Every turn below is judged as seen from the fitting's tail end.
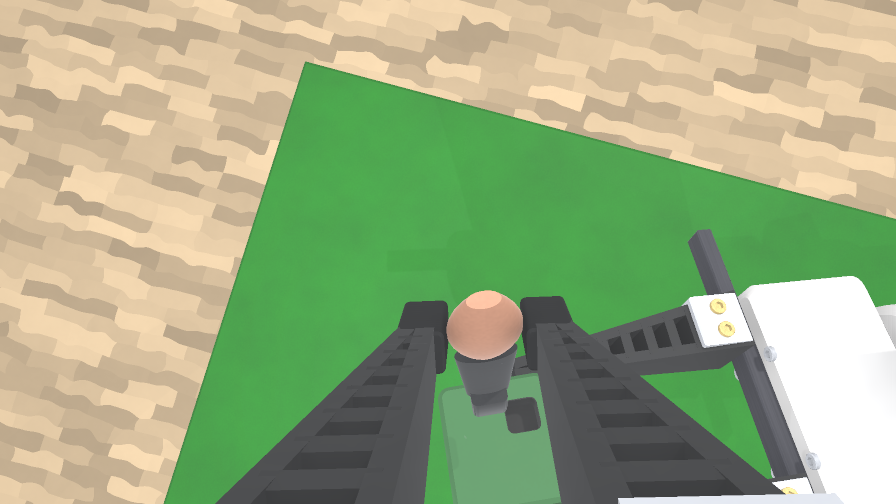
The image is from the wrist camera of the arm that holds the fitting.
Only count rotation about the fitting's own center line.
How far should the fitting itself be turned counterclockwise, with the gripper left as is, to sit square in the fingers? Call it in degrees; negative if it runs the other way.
-8
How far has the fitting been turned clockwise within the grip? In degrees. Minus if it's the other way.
-8
